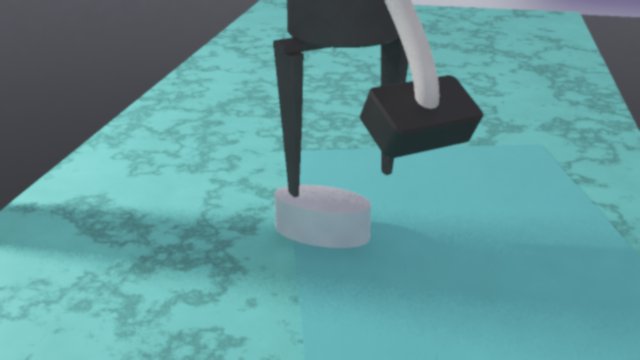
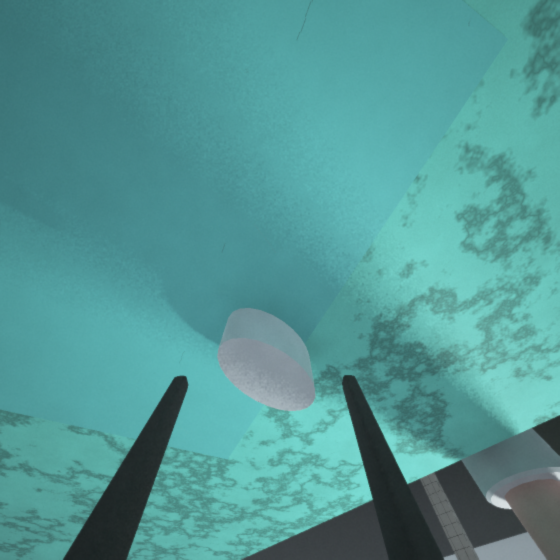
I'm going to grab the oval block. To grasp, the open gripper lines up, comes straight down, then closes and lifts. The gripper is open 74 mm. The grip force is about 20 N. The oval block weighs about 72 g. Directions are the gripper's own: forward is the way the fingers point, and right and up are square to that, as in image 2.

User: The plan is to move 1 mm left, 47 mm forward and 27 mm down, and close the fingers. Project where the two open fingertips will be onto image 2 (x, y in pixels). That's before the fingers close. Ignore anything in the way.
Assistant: (215, 351) and (318, 351)

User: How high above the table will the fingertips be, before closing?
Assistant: 7 mm

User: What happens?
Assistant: It's held firmly, and lifts cleanly.

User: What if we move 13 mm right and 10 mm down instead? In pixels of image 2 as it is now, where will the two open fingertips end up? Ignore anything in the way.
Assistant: (217, 395) and (365, 394)

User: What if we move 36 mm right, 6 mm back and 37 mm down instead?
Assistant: (263, 438) and (402, 437)

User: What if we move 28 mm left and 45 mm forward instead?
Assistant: (169, 322) and (282, 322)

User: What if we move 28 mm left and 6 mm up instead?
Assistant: (123, 372) and (284, 371)

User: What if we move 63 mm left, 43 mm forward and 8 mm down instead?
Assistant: (116, 333) and (229, 333)

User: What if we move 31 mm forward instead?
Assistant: (205, 337) and (329, 336)

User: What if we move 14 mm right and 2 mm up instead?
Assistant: (217, 378) and (372, 377)
